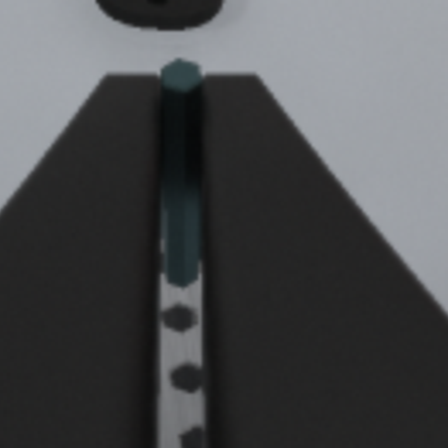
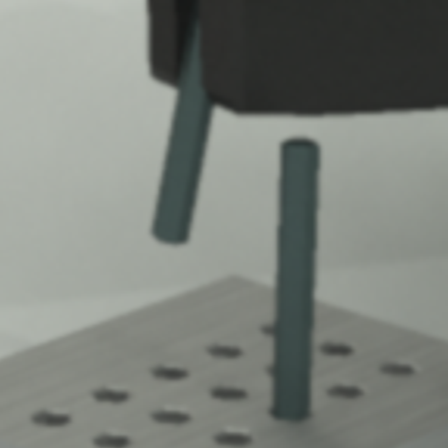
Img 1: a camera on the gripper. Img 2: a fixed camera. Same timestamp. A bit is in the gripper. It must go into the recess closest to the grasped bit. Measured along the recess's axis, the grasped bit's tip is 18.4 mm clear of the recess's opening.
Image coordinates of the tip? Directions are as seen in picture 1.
(181,274)
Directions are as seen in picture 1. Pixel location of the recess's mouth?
(188,376)
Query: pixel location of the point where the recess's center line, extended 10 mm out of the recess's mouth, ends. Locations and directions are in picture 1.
(193,331)
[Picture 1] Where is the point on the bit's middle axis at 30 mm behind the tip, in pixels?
(181,130)
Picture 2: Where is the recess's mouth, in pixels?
(170,371)
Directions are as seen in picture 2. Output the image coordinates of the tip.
(168,240)
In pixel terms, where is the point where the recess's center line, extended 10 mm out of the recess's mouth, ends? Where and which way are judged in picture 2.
(171,296)
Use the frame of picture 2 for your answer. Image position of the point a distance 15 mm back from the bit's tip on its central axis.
(191,120)
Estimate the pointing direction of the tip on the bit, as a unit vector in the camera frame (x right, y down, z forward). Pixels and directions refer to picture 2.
[-0.19, 0.91, 0.36]
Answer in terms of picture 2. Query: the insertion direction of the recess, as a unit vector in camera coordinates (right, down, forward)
[-0.02, 0.90, 0.43]
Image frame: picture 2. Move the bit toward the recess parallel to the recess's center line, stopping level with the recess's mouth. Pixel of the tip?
(166,381)
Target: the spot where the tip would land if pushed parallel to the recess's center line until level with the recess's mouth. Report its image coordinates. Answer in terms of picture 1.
(172,361)
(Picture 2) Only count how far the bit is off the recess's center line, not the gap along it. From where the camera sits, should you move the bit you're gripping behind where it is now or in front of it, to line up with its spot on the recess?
Behind
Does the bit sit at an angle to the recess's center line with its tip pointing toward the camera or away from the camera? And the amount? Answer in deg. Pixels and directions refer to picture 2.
Toward, 4°
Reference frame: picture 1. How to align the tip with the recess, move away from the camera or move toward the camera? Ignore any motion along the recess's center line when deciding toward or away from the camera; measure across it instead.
Toward
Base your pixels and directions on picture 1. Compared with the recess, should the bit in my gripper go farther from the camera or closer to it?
It should go closer to the camera.
